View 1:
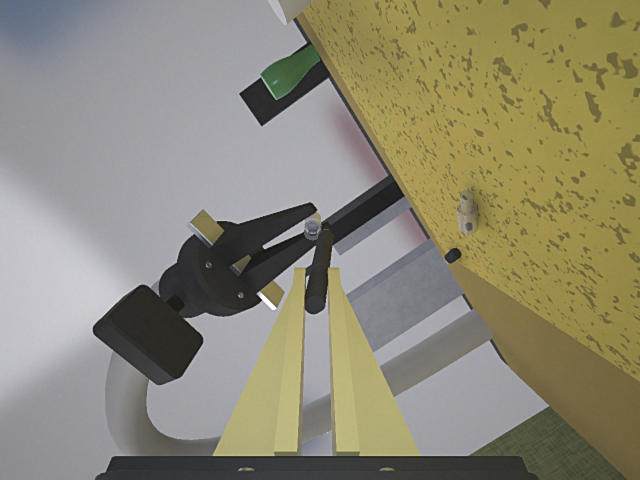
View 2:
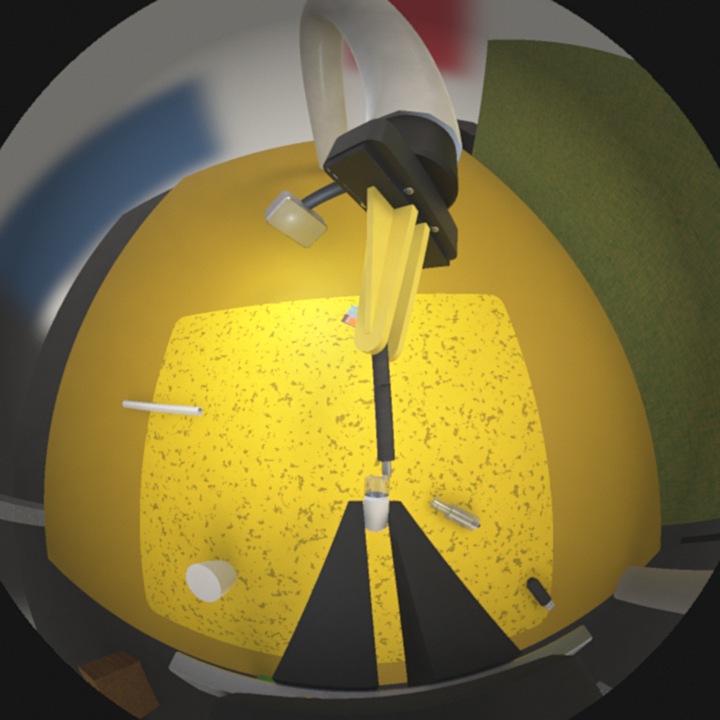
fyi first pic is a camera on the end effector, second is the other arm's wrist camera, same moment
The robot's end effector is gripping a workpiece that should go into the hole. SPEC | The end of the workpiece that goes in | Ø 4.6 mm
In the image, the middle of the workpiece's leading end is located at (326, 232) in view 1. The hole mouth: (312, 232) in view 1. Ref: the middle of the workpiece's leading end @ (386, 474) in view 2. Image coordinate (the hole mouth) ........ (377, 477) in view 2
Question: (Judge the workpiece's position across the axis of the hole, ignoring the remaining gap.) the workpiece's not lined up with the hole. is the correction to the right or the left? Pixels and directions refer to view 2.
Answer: to the left
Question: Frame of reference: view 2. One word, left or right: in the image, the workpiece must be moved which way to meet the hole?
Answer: left
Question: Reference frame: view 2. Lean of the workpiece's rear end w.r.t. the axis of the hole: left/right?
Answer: Left
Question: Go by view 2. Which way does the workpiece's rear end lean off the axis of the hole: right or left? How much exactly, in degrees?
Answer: 4 deg left
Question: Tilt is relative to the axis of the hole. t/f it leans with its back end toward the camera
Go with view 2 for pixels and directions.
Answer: true
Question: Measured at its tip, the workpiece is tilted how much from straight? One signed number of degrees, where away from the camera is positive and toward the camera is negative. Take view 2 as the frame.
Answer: +3°
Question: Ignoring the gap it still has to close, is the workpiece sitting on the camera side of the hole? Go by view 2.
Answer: No
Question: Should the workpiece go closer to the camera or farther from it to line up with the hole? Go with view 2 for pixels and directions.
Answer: Closer
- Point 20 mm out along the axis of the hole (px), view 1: (312, 246)
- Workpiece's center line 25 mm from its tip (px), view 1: (323, 249)
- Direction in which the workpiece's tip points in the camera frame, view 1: [0.09, -0.41, 0.91]
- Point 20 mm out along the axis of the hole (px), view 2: (378, 432)
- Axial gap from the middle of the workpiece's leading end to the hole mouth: 0 mm
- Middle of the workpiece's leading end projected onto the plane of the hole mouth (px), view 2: (386, 475)
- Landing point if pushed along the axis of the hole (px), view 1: (326, 232)
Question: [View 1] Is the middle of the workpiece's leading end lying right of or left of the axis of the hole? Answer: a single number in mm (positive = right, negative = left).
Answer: +8
